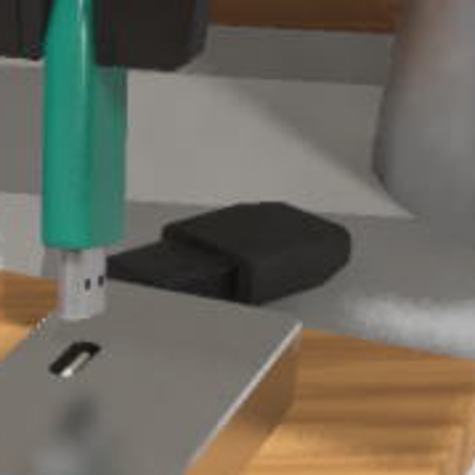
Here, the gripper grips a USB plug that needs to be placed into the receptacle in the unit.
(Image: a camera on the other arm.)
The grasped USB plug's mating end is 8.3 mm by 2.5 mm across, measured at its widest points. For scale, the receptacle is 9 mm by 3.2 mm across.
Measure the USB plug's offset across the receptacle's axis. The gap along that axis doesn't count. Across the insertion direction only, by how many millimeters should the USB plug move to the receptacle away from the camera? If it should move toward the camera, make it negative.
+2.5 mm

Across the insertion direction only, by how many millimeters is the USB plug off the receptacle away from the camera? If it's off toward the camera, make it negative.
-2.5 mm

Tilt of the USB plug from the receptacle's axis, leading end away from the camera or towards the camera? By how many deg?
Towards, 17°

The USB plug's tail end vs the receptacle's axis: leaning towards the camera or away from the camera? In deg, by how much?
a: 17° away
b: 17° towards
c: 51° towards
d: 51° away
a

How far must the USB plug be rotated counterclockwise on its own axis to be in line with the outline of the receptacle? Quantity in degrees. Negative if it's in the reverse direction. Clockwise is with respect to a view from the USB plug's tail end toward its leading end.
0

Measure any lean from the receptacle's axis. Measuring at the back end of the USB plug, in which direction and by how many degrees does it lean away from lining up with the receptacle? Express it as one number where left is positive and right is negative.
+2°

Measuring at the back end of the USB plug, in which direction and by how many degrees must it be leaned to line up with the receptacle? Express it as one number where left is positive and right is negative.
-2°

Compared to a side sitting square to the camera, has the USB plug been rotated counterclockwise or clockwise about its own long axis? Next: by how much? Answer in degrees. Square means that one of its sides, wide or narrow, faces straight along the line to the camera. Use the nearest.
Clockwise, 20°

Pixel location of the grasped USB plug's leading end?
(81, 315)

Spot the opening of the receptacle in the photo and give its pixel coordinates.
(74, 358)

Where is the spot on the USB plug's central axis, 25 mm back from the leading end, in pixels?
(86, 58)

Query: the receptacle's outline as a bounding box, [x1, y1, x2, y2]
[48, 341, 100, 375]

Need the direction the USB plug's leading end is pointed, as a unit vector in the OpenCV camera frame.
[-0.01, 0.98, 0.19]

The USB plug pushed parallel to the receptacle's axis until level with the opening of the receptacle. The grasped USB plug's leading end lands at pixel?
(78, 369)

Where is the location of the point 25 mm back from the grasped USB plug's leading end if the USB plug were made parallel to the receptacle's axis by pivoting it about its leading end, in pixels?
(95, 70)
